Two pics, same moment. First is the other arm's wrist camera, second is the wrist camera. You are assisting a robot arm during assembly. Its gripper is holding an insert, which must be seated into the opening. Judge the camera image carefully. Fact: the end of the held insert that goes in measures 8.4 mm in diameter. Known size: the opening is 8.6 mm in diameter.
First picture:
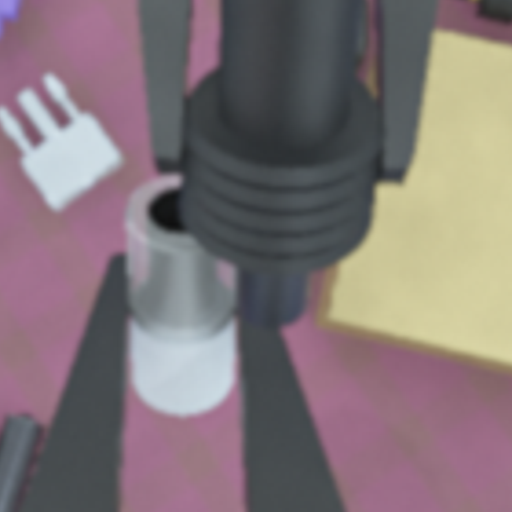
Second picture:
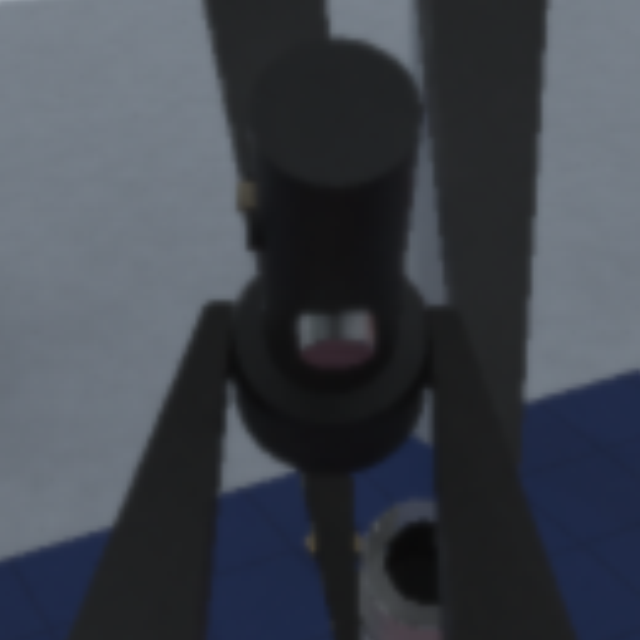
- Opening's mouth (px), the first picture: x=182, y=210
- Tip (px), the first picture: x=270, y=300
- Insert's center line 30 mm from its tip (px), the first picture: x=285, y=74
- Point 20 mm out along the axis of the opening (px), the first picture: x=182, y=72
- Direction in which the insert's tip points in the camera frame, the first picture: [0.00, 0.79, 0.61]
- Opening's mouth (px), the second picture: x=426, y=562
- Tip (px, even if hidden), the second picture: x=328, y=429
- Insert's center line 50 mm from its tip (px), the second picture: x=333, y=211
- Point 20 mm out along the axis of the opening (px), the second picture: x=440, y=502
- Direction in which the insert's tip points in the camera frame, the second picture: [0.01, 0.53, 0.85]
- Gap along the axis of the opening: 0.2 mm
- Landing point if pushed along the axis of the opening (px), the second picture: x=328, y=429
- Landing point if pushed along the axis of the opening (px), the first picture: x=269, y=301

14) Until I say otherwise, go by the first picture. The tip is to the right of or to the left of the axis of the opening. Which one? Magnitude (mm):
Right, 10.1 mm

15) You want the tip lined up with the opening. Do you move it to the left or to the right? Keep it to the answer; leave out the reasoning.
Left

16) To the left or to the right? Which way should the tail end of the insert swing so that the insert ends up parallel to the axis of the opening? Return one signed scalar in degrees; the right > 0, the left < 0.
0.0

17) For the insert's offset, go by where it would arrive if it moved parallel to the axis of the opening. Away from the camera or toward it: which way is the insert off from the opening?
toward

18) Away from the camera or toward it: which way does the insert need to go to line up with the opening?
away

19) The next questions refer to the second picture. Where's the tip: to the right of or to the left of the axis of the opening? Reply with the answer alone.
Left

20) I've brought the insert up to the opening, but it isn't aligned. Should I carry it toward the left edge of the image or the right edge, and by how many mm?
The right edge, 11.7 mm
